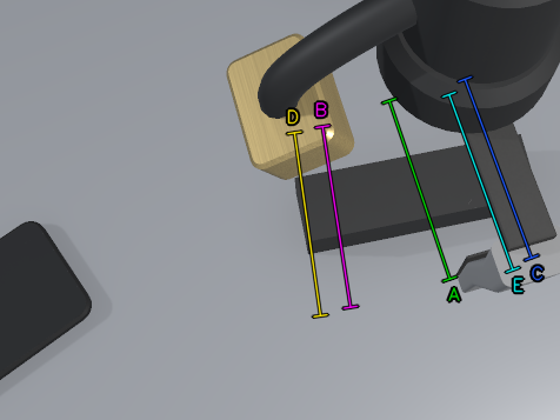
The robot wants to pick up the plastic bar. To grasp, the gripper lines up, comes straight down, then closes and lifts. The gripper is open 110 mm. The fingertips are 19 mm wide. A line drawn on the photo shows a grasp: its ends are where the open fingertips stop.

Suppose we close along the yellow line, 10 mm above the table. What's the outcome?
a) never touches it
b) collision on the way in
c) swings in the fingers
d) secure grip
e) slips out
d
